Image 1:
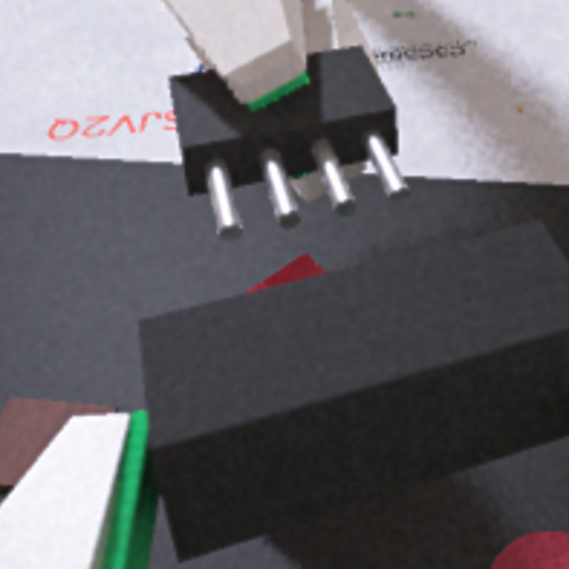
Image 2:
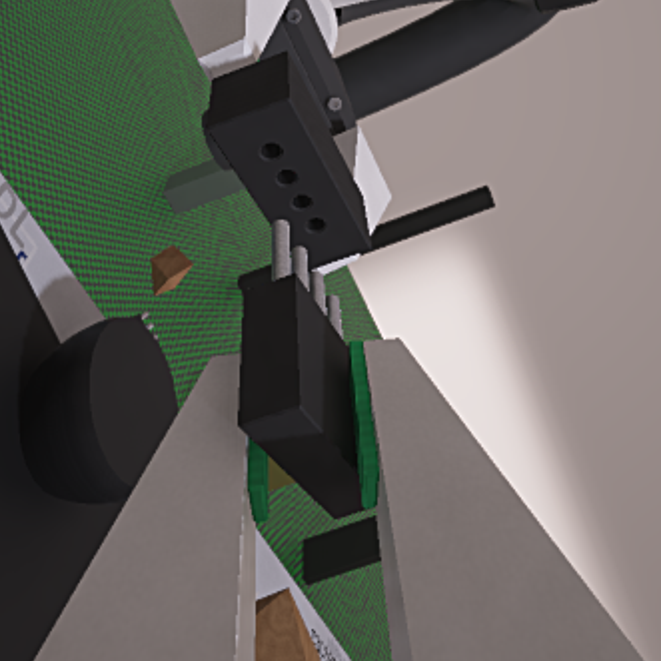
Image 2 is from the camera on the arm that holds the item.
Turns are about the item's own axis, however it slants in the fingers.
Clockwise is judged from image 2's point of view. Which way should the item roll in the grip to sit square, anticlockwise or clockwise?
Clockwise
